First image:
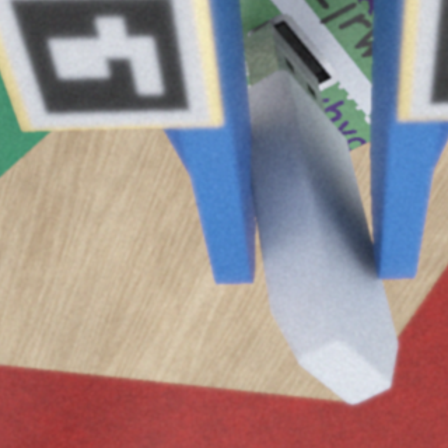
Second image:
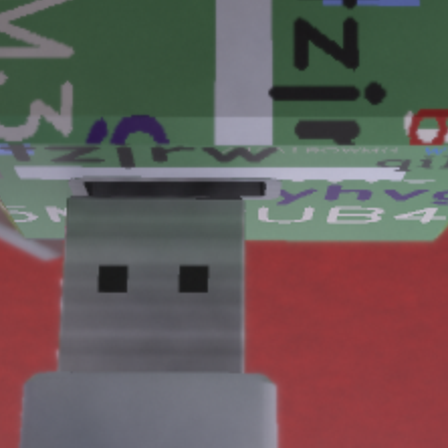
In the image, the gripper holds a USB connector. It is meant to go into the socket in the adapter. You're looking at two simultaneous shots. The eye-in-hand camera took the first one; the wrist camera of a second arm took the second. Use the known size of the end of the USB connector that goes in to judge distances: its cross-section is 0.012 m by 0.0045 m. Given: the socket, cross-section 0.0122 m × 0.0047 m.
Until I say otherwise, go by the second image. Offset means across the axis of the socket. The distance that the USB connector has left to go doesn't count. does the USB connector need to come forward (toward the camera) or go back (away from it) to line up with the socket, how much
forward, 1.4 mm
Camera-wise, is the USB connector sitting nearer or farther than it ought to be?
farther
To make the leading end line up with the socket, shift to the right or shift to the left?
Right
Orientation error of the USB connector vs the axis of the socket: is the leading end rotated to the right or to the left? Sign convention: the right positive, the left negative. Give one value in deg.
0.4
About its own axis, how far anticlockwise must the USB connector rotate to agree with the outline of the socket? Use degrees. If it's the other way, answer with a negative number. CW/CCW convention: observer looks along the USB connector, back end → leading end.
0.3
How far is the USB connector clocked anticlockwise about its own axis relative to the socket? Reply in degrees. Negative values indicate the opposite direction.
-0.3
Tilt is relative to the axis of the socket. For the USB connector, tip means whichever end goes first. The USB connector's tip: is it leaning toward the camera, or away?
away
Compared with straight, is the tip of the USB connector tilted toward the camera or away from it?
The tip is tilted 6.2° away from the camera.
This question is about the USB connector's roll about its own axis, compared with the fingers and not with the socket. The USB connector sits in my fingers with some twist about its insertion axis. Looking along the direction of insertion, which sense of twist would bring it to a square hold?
Clockwise
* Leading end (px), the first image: [280, 59]
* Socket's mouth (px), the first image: [294, 57]
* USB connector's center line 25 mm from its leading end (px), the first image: [307, 190]
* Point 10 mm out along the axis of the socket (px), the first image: [298, 109]
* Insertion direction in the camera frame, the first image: [-0.08, -0.81, 0.58]
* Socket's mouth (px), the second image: [175, 188]
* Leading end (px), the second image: [156, 206]
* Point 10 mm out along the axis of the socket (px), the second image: [173, 339]
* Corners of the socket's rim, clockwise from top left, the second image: [82, 180], [266, 180], [264, 196], [88, 195]
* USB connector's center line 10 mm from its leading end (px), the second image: [152, 353]
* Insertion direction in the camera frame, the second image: [0.00, -0.93, 0.36]
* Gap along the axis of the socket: 0.9 mm
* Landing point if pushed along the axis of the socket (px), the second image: [157, 192]
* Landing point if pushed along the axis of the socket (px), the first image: [280, 55]
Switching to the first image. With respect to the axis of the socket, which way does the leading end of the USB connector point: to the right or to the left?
Left
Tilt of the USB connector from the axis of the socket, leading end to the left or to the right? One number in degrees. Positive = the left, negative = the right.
5.2
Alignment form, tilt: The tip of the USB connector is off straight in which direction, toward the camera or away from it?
The tip is off straight by 3.3° away from the camera.
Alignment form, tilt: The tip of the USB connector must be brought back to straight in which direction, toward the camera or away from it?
The tip must be brought back 3.3° toward the camera.
